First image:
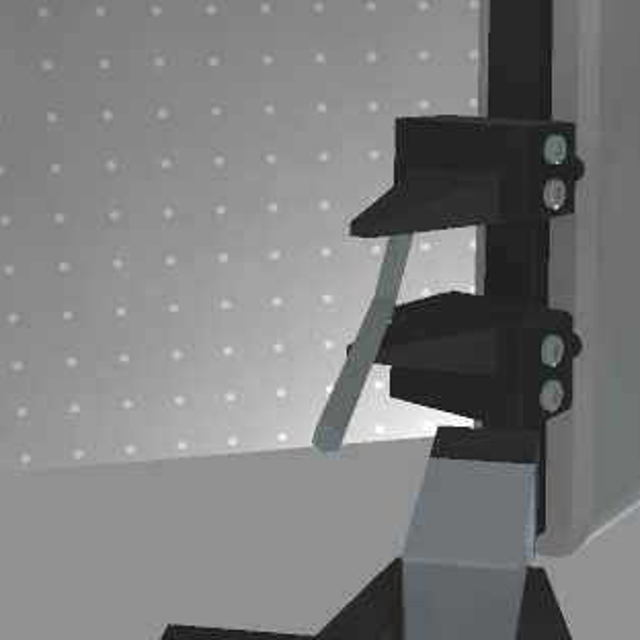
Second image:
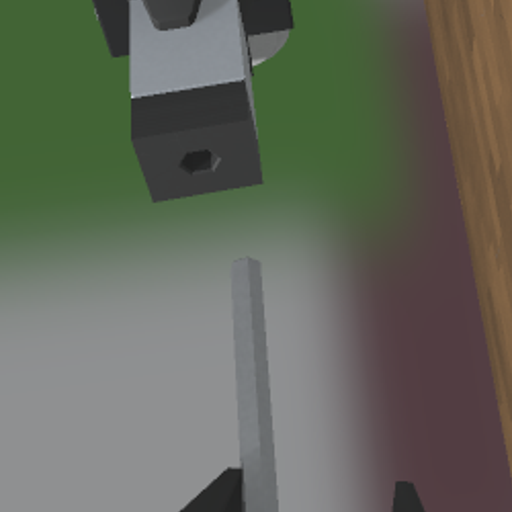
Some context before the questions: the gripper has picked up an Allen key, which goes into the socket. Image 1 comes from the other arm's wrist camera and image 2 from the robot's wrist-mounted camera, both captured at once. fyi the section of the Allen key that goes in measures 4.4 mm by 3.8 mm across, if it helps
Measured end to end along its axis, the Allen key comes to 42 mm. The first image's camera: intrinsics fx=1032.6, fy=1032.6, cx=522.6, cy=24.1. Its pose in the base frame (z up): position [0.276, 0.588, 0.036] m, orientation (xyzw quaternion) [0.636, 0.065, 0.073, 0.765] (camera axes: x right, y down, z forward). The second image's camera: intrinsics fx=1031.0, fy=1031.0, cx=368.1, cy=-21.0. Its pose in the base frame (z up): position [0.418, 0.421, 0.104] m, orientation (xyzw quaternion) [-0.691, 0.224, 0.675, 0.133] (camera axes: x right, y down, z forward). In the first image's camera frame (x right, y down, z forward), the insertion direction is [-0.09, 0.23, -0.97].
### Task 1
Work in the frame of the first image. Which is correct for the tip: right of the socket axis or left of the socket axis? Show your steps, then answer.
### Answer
Tip at [326, 440], socket at [488, 475]
Gap along the axis ≈ 1.6 mm
Pushed straight in, it lands at [323, 448]
Its miss has a component of 165.4 px left
Scale that way ≈ 7.52 px/mm
Offset = 165.4 / 7.52 = 22.0 mm
So: left
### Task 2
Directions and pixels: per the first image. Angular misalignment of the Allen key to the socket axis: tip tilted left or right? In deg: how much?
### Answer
right, 1°
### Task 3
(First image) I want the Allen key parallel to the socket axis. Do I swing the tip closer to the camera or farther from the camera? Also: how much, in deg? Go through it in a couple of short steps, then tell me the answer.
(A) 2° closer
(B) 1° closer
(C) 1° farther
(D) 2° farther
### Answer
Tip at [326, 440]
30 mm back along its center line: [371, 332]
If it were straight, that would be at [377, 327]
The difference has a component of 6.2 px farther from the camera
At about 5.45 px/mm, that's 6.2 / 5.45 = 1.1 mm
Its rear end leans asin(1.1 / 30) = 2° that way, so its tip points closer to the camera
So: D
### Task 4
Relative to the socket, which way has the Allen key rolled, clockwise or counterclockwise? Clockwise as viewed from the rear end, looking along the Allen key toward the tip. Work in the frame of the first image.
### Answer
counterclockwise
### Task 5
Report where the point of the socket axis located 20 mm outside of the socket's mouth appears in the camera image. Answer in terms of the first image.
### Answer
[504, 389]
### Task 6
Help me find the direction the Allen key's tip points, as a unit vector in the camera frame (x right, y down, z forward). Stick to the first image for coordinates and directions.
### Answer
[-0.06, 0.20, -0.98]
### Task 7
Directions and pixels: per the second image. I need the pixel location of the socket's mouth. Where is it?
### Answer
[199, 162]
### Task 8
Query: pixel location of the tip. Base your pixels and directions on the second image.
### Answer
[245, 264]
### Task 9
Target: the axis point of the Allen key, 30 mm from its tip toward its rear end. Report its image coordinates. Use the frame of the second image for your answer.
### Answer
[259, 495]
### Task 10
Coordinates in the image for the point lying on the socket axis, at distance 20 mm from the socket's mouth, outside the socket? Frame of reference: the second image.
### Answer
[209, 311]
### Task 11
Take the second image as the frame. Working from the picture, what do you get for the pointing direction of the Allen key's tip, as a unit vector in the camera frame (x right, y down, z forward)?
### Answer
[-0.14, -0.71, 0.69]
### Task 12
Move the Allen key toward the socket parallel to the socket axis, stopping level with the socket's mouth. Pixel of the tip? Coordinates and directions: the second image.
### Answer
[244, 254]
